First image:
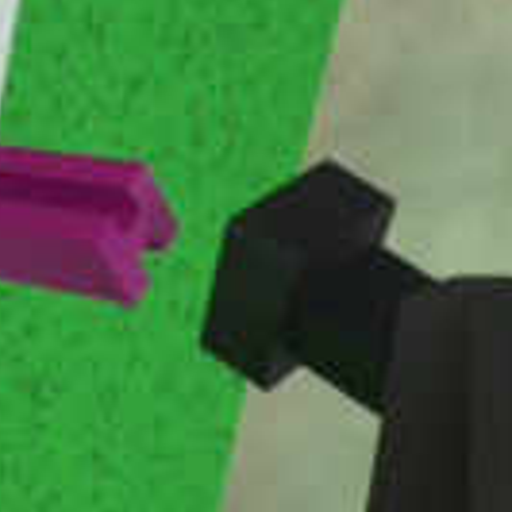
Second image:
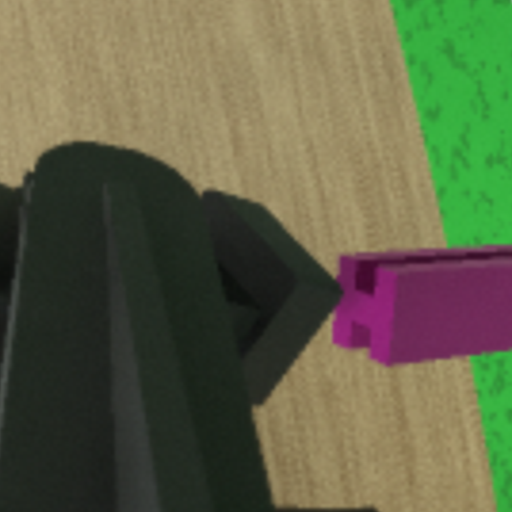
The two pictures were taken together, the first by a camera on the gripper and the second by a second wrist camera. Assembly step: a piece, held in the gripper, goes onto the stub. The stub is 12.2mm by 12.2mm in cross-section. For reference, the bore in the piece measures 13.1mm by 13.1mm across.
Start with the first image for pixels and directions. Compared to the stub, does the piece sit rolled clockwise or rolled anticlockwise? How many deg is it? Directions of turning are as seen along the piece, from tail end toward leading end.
clockwise, 25°
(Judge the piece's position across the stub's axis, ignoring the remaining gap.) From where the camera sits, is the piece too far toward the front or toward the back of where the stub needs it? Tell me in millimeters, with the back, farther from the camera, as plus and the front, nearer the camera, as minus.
+2.0 mm
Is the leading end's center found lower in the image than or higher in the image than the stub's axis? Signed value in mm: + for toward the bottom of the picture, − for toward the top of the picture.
-0.6
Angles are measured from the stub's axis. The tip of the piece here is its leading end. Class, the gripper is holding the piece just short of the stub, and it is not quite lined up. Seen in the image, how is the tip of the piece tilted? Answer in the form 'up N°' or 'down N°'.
up 21°
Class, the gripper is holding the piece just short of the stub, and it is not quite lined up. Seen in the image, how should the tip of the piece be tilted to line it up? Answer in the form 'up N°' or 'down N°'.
down 21°
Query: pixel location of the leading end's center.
(262, 251)
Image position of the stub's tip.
(139, 234)
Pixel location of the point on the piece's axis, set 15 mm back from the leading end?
(369, 320)
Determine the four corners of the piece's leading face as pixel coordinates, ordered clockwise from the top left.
(225, 217), (330, 153), (294, 279), (195, 350)
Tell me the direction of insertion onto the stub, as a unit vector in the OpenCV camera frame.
[-0.91, -0.22, 0.34]
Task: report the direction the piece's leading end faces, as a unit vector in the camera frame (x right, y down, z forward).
[-0.81, -0.55, 0.20]
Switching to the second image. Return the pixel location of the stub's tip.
(363, 309)
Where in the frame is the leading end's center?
(258, 304)
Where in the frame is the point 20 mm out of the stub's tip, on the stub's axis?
(235, 320)
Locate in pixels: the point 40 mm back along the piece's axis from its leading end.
(20, 252)
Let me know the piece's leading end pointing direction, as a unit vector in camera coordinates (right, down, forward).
[0.73, 0.13, 0.67]
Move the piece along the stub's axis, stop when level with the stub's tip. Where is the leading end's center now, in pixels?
(356, 295)
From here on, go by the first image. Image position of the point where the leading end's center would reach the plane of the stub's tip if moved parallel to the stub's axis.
(149, 231)
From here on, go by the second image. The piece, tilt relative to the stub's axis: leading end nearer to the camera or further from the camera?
further
